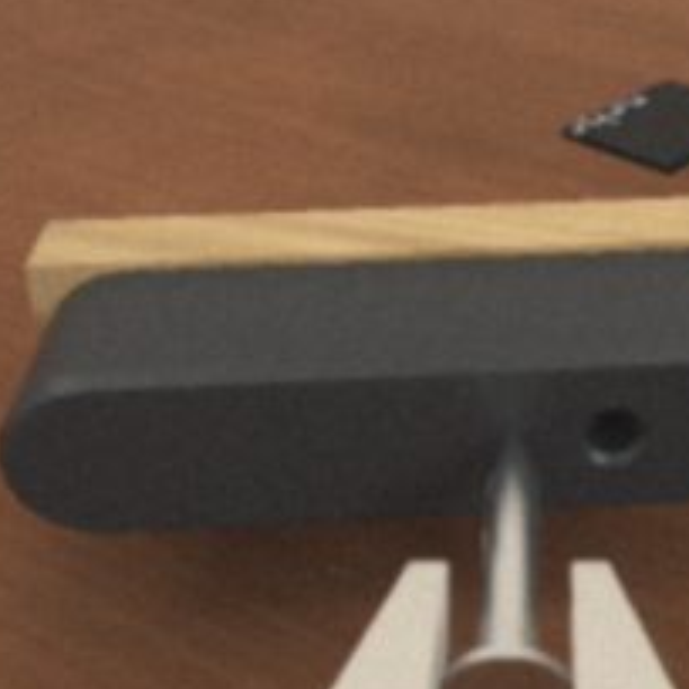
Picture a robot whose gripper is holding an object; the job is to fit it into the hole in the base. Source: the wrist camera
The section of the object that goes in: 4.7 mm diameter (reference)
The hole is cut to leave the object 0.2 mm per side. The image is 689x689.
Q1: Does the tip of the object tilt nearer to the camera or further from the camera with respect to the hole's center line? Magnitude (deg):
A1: nearer, 2°

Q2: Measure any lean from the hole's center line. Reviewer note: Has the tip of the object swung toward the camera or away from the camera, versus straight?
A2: The tip has swung 2° toward the camera.

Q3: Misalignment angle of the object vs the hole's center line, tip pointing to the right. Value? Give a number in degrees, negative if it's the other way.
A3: 5

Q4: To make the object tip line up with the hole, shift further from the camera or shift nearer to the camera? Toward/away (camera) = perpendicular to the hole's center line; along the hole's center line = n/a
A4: further

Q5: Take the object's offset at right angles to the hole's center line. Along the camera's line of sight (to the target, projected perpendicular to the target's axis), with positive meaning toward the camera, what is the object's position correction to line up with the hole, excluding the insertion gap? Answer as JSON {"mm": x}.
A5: {"mm": -1.8}

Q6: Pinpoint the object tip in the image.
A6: (514, 438)

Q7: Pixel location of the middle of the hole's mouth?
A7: (613, 436)

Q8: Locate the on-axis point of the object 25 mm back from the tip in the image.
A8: (508, 646)

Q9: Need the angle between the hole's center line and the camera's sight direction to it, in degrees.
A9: 37°

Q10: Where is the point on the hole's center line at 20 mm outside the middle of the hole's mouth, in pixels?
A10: (644, 586)

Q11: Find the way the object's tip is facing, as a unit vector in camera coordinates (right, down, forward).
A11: [0.00, -0.43, 0.90]

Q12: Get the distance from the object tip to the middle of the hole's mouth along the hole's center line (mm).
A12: 0.2 mm

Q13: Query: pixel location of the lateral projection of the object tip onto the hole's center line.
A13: (613, 437)

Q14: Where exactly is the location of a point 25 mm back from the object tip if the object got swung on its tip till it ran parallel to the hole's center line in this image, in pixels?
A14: (534, 635)

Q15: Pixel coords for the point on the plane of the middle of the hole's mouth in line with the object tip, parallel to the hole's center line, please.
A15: (514, 436)
